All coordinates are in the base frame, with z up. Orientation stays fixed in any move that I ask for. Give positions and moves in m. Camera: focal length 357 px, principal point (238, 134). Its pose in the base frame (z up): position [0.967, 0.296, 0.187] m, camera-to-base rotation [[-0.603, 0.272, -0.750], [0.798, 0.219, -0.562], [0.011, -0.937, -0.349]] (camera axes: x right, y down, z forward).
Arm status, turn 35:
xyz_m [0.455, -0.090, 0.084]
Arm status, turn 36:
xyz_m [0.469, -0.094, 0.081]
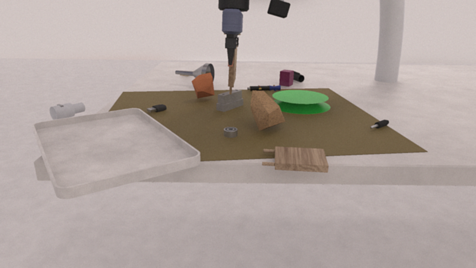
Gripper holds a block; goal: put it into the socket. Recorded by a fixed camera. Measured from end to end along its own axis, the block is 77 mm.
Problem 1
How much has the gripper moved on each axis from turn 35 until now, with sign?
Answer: [0.014, -0.004, -0.003]
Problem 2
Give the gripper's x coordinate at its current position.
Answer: 0.469
